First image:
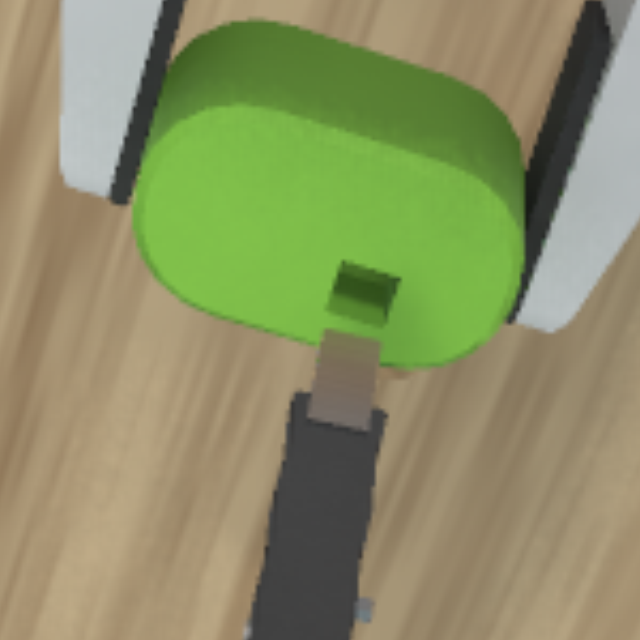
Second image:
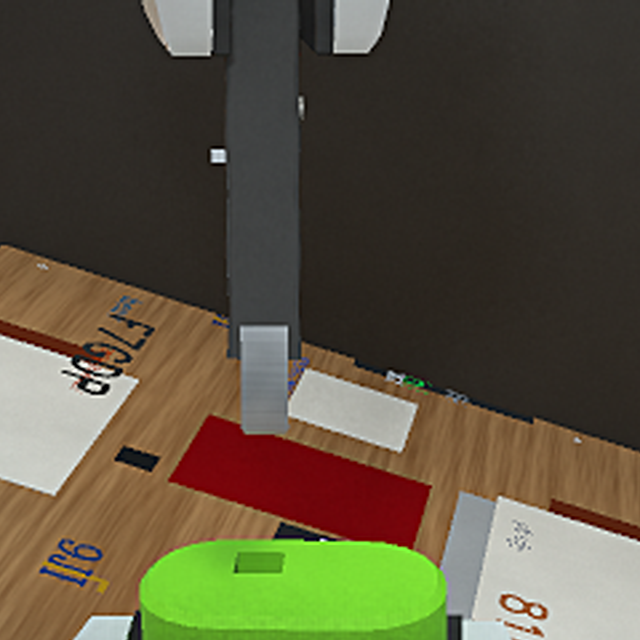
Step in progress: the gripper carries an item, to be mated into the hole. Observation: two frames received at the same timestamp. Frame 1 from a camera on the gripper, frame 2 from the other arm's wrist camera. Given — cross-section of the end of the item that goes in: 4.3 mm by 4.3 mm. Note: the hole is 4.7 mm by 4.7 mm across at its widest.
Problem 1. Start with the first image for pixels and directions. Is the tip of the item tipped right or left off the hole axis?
right
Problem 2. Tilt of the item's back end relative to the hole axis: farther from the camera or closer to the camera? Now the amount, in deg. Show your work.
Tip at x=348, y=352
20 mm back along its center line: x=314, y=550
If it were straight, that would be at x=333, y=505
The difference has a component of 49.9 px farther from the camera
At about 12.46 px/mm, that's 49.9 / 12.46 = 4.0 mm
Its back end leans asin(4.0 / 20) = 12° that way, so its tip points closer to the camera
Final answer: farther, 12°
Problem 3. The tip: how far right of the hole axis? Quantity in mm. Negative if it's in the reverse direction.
-0.6
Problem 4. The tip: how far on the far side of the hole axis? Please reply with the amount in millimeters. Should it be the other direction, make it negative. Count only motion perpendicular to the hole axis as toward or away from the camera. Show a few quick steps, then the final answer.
The first image: tip at x=348, y=352, hole at x=362, y=294
The second image: tip at x=265, y=430, hole at x=259, y=562
Let g be the gap along the axis, d the offset away from the first image's camera, and s the offset to the right in the first image
s ≈ -0.6 mm
In the first image it looks 4.2 mm out along the axis: 0.49 g + 0.87 d = 4.2
In the second image it looks 12.2 mm out along the axis: 0.9 g + 0.44 d - 0.04 s = 12.2
Solving: g = 15.4 mm, d = -3.9 mm
Final answer: -3.9
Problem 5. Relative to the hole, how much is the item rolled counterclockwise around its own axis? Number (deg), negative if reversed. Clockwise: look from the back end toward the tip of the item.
6
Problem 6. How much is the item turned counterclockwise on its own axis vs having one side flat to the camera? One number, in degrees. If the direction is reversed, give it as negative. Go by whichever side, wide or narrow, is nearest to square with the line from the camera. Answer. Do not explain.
-2
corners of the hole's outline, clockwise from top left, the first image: x=341, y=259, x=401, y=278, x=383, y=329, x=324, y=311
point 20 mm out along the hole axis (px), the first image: x=349, y=432
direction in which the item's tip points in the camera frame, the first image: [0.04, -0.75, 0.66]
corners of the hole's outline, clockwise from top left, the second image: x=238, y=552, x=285, y=552, x=281, y=573, x=233, y=573
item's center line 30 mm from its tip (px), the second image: x=262, y=91
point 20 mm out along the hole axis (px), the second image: x=251, y=370
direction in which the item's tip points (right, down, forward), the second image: [-0.03, 0.95, 0.31]
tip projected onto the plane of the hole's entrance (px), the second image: x=270, y=579
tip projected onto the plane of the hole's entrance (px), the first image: x=358, y=249
